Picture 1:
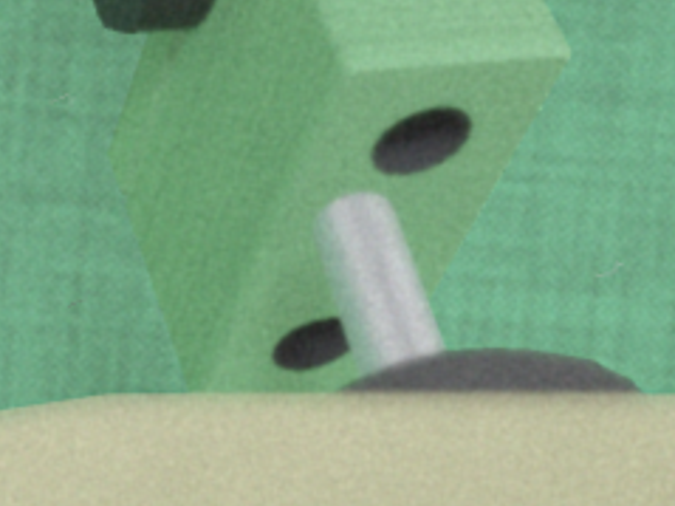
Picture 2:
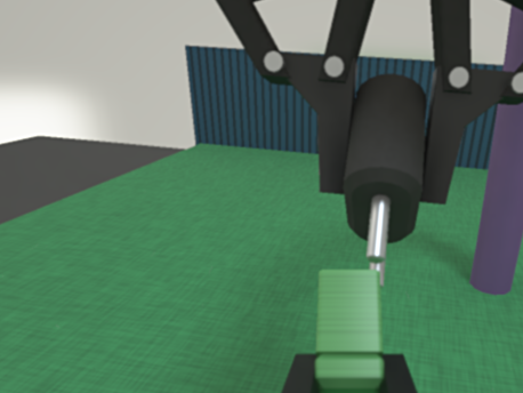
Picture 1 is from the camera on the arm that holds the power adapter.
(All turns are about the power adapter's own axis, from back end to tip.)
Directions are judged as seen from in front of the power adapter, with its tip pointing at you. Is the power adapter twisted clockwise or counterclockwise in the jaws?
counterclockwise
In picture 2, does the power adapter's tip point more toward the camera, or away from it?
toward
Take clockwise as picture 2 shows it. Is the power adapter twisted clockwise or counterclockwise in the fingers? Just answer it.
counterclockwise
